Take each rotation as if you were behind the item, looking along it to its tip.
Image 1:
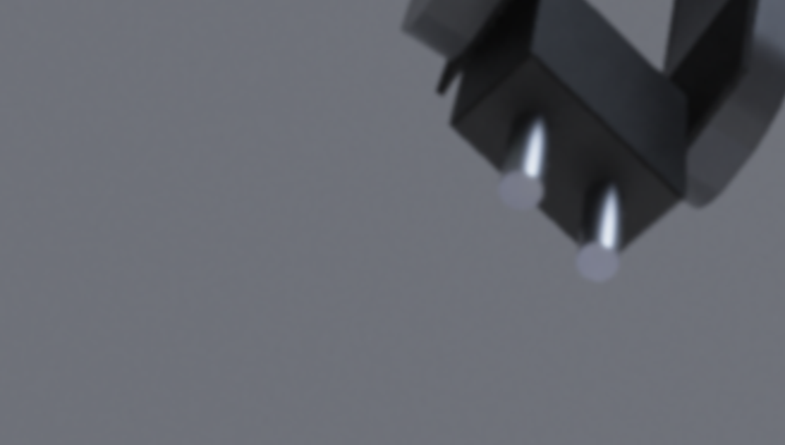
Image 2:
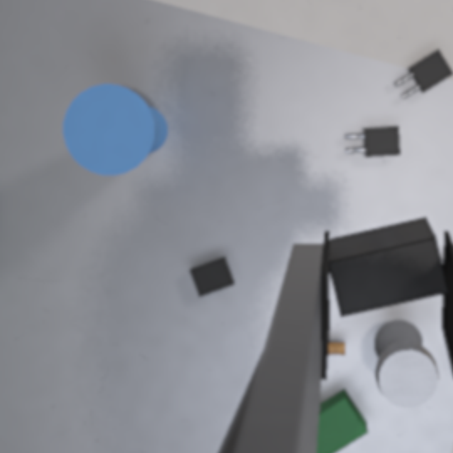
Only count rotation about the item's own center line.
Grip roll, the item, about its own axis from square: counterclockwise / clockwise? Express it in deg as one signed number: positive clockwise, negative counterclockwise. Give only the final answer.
-13.0

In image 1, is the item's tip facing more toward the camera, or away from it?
toward

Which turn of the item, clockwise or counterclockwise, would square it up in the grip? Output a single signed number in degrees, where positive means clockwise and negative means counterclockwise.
+13.0
